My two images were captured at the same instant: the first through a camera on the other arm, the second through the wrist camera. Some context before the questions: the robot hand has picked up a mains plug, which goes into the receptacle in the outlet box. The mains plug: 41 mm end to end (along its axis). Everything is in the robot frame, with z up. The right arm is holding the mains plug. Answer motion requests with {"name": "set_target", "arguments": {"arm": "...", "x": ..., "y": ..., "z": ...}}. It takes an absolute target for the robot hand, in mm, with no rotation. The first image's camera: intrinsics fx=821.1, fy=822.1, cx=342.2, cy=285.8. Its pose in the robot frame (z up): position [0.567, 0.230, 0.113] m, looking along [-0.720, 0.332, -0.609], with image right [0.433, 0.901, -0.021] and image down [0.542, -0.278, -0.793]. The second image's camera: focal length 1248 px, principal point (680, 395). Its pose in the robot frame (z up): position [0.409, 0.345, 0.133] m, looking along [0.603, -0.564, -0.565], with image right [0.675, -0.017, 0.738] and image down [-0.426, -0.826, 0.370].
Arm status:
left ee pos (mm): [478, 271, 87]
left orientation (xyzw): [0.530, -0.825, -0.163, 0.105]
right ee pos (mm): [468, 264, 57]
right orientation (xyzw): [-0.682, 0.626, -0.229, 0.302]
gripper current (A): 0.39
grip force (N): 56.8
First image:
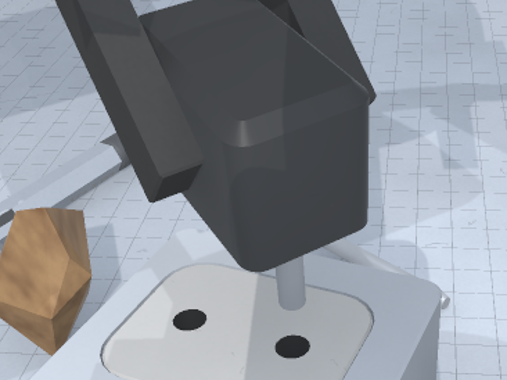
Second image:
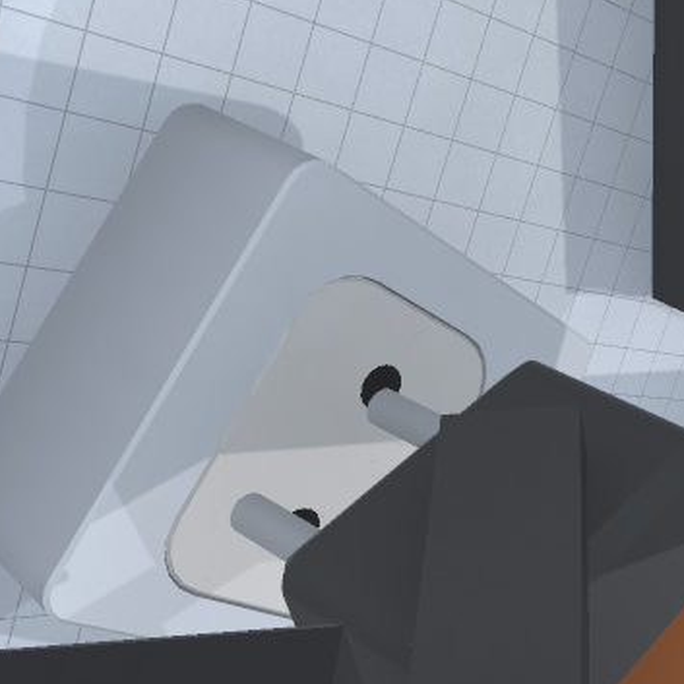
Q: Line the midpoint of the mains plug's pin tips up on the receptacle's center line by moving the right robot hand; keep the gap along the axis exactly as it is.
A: {"name": "set_target", "arguments": {"arm": "right", "x": 474, "y": 257, "z": 57}}
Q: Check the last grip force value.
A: 56.8 N
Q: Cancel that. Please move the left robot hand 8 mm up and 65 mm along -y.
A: {"name": "set_target", "arguments": {"arm": "left", "x": 478, "y": 206, "z": 95}}
